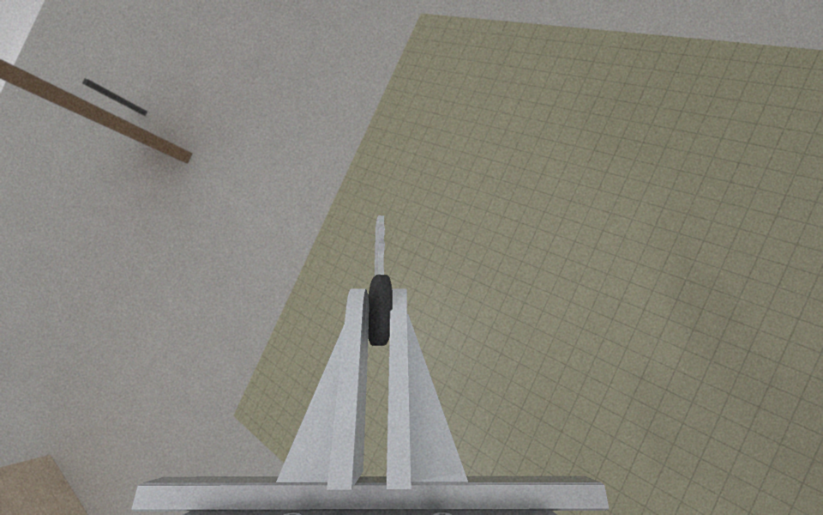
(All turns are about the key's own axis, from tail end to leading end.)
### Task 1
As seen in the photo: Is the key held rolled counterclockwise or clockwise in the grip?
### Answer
clockwise
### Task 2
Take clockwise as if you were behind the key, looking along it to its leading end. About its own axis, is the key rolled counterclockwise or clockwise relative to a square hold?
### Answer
clockwise
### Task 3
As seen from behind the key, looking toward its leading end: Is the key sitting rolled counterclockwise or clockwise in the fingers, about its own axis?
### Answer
clockwise
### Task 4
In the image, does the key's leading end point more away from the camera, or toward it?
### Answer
away
